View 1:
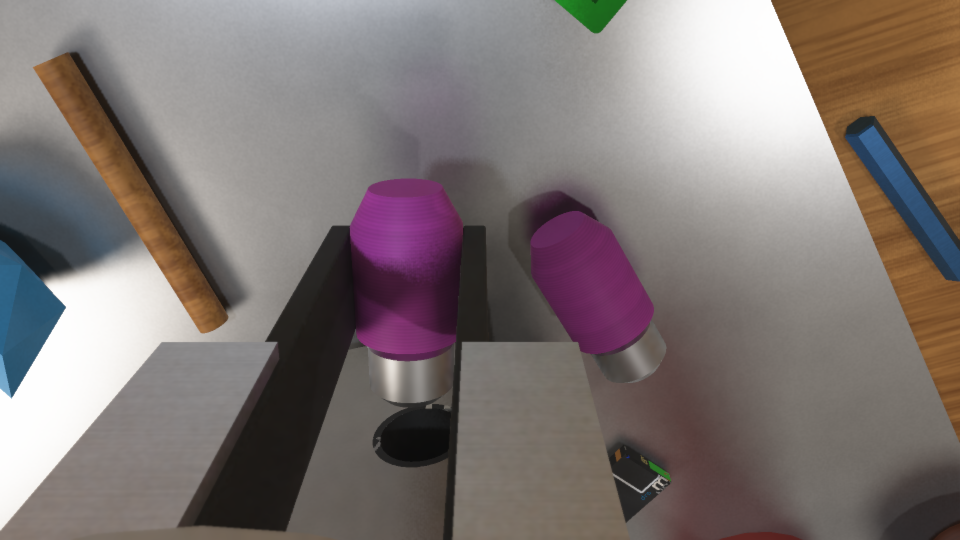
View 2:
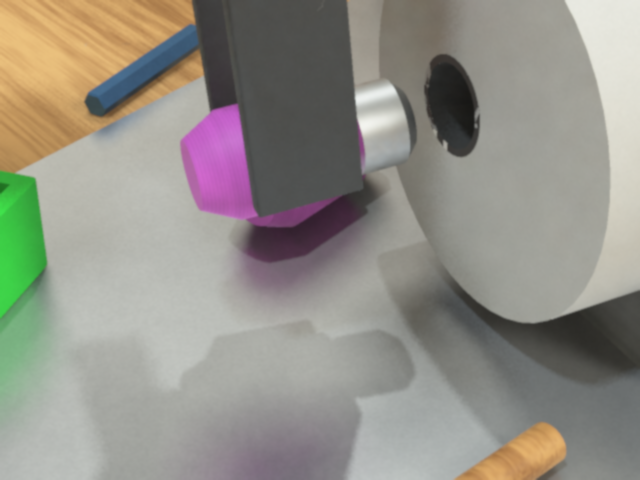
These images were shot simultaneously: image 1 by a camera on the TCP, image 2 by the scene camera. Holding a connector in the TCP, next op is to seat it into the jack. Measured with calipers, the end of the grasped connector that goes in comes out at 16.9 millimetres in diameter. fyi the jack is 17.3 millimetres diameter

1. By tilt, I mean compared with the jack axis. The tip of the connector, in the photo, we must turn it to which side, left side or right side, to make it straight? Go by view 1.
right
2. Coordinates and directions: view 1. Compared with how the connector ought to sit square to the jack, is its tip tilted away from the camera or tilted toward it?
Toward it
